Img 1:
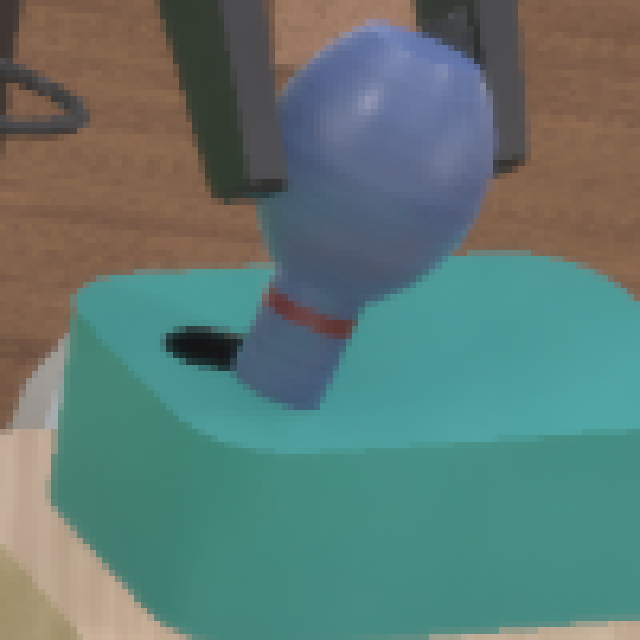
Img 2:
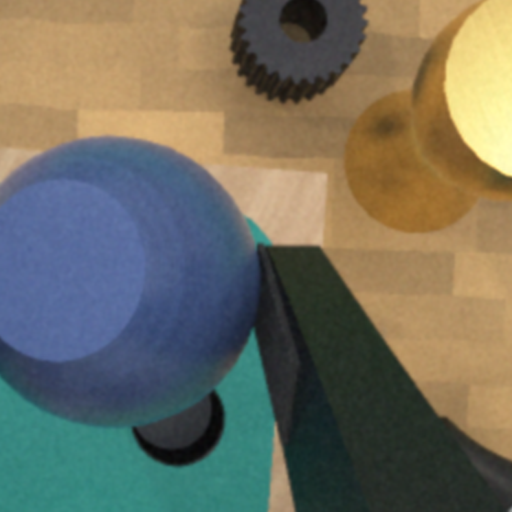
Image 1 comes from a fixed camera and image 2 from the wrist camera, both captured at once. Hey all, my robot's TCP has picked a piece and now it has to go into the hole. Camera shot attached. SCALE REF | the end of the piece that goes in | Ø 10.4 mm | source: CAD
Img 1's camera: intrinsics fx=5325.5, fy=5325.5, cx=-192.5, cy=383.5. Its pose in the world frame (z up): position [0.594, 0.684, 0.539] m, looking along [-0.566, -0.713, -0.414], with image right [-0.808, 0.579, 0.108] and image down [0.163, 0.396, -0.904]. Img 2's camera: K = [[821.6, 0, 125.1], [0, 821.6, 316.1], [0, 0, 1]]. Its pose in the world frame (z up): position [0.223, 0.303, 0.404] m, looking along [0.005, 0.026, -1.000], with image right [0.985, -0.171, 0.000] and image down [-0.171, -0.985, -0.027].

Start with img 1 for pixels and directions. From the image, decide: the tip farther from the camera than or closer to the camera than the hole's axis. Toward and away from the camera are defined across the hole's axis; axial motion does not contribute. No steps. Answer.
Closer

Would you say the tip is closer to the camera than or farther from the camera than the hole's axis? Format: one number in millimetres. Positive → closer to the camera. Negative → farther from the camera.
12

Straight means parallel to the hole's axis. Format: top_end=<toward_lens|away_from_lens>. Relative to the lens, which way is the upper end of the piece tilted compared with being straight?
top_end=away_from_lens

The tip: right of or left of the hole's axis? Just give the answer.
Right

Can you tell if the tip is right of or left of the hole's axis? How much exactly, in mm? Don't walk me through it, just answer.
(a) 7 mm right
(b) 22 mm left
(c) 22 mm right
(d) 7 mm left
a

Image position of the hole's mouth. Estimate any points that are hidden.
x=212, y=348

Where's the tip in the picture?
x=275, y=390

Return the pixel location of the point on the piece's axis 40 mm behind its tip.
x=422, y=51

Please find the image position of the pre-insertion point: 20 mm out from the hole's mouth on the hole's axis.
x=238, y=180

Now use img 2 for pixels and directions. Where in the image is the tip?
x=183, y=299

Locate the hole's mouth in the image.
x=177, y=418

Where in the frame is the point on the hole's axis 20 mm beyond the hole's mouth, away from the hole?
x=191, y=439

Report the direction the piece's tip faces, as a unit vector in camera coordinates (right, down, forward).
[0.29, 0.03, 0.96]

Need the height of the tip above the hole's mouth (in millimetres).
2 mm

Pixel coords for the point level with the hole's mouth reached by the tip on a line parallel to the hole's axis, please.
x=182, y=300

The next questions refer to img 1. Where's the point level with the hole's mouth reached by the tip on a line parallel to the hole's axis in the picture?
x=273, y=403

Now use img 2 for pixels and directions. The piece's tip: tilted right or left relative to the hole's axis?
Right
